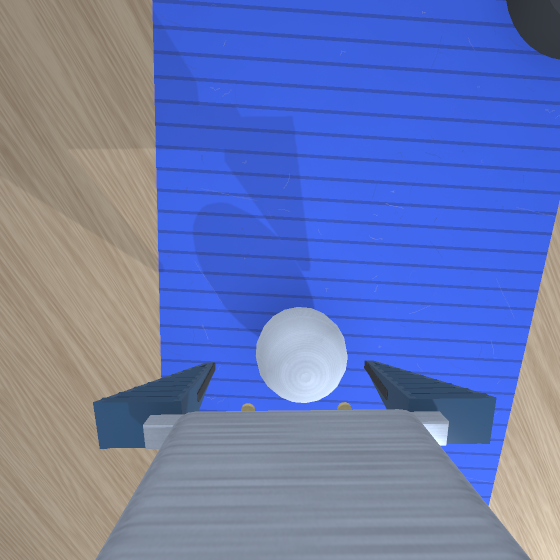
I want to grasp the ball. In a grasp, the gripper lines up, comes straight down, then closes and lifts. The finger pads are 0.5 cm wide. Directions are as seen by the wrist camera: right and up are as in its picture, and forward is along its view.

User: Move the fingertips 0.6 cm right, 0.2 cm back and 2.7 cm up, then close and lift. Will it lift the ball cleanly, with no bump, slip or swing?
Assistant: No

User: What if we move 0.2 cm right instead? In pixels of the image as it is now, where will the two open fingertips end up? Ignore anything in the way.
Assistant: [218, 366] and [367, 364]

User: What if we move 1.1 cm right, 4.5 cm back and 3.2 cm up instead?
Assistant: [211, 325] and [436, 322]

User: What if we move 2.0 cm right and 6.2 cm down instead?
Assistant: [250, 475] and [399, 473]

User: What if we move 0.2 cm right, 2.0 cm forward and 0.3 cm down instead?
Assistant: [227, 359] and [356, 358]

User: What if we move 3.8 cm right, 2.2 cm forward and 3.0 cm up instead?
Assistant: [282, 308] and [408, 306]

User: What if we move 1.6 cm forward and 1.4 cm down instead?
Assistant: [222, 378] and [355, 377]

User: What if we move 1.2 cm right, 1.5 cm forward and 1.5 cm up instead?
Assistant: [240, 334] and [374, 332]
